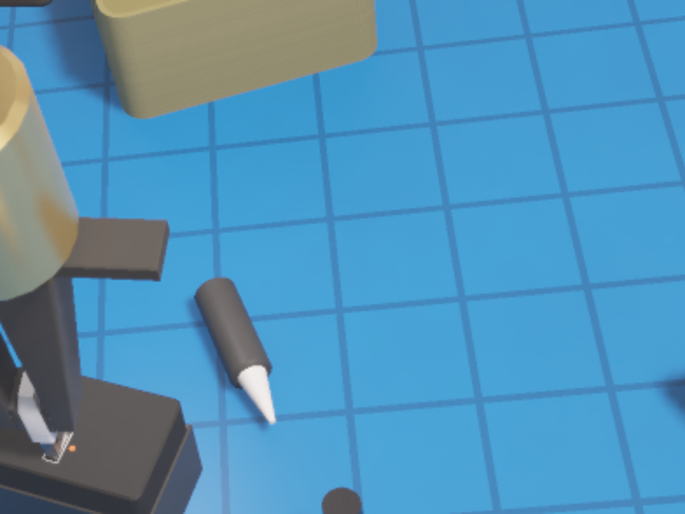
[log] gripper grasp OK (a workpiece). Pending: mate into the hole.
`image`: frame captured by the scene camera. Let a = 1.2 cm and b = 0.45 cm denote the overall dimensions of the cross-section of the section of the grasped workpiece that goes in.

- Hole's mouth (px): [57, 444]
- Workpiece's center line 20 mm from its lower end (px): [41, 411]
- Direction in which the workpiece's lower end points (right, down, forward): [0.18, 0.58, 0.80]
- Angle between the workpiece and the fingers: 0.0 degrees
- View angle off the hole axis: 35.1 degrees
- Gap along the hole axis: 2 mm
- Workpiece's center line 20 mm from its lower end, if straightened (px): [43, 406]
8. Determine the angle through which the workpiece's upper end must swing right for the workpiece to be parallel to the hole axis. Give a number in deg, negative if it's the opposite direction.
3.1
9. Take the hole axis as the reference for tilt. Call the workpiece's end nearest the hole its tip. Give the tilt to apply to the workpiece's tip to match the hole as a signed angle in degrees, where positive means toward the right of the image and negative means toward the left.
-3.1°
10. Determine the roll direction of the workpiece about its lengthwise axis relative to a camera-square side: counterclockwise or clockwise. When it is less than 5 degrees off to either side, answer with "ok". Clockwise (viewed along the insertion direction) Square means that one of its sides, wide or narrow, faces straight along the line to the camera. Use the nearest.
Clockwise
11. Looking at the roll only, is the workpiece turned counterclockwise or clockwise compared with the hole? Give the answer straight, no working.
Counterclockwise
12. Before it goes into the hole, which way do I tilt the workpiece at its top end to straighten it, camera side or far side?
Far side
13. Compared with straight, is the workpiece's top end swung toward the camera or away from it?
The top end is swung toward the camera.
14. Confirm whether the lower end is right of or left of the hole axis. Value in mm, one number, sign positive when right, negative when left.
0
